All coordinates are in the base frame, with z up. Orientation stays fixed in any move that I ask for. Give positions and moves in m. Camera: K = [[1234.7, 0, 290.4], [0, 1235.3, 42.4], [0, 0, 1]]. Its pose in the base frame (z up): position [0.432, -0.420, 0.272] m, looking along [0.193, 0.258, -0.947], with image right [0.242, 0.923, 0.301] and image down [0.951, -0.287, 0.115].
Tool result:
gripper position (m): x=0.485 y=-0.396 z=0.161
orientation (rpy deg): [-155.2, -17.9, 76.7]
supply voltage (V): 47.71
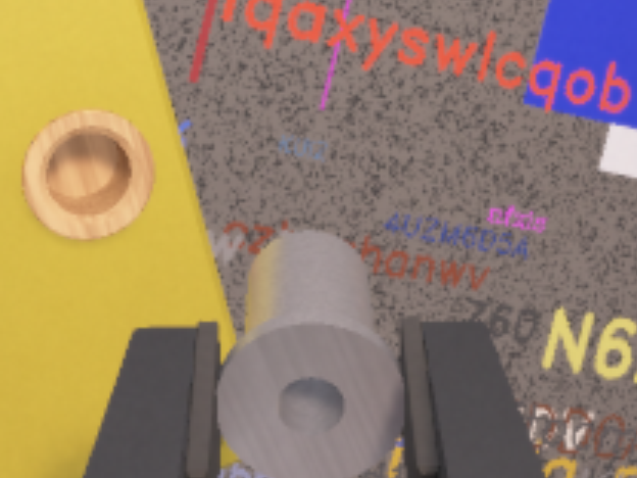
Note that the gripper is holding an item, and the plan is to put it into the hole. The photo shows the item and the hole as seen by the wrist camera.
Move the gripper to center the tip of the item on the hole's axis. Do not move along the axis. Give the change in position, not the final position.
x=-0.001 y=-0.014 z=0.000

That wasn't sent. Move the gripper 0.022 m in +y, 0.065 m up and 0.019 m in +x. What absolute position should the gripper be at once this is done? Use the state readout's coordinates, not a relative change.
x=0.504 y=-0.374 z=0.226
